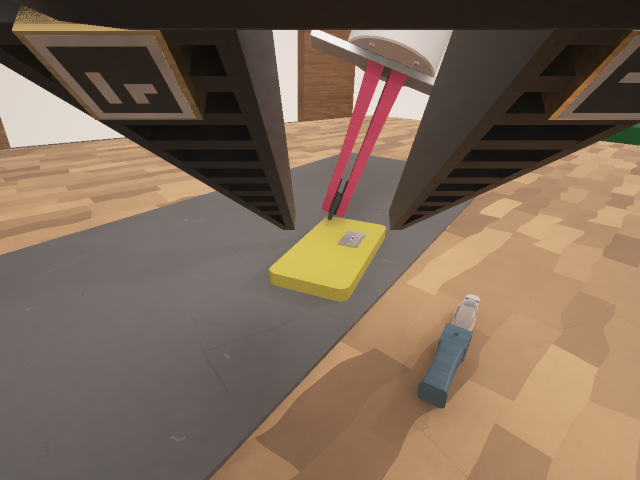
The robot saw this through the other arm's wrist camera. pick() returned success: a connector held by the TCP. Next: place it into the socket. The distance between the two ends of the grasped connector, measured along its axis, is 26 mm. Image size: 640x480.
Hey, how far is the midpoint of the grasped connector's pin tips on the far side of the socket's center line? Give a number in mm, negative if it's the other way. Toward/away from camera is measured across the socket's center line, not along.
25
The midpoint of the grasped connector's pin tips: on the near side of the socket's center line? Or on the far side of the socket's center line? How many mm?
far side, 25 mm
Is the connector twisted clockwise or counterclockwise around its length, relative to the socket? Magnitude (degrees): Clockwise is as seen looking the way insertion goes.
Hard to tell from this view: probably between 10.0° counterclockwise and 44.0° counterclockwise. A closer look or another angle would help.
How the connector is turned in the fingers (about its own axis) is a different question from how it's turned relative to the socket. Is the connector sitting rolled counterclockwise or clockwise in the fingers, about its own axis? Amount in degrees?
Can't tell exactly from this view: somewhere between 25.0° clockwise and 9.0° counterclockwise. I'd look again from closer, or from another side.
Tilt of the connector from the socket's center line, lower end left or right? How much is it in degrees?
left, 18.8°
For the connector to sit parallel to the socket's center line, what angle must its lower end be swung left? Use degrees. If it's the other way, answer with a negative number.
-18.8
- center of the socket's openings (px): [352, 238]
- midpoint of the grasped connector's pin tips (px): [327, 223]
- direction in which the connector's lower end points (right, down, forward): [-0.34, 0.83, 0.43]
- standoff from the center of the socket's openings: 0 mm
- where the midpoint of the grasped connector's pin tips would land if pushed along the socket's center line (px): [327, 223]
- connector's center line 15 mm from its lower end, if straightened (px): [327, 206]
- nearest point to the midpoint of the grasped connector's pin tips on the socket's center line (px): [352, 237]
